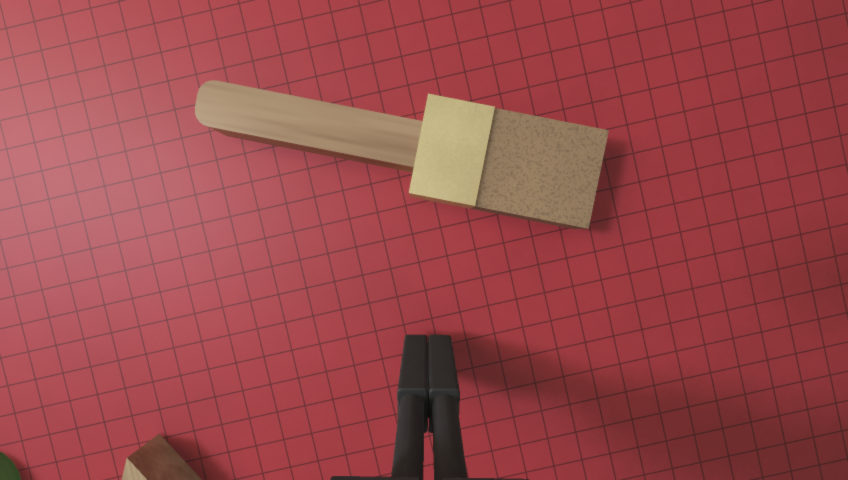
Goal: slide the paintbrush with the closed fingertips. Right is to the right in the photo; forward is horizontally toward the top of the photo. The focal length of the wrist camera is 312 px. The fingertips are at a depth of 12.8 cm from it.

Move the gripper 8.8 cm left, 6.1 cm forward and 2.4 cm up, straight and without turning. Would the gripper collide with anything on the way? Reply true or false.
false

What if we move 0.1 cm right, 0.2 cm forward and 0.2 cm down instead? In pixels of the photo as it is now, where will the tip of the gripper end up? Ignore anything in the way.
(429, 344)

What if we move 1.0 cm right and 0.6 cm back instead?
(451, 365)
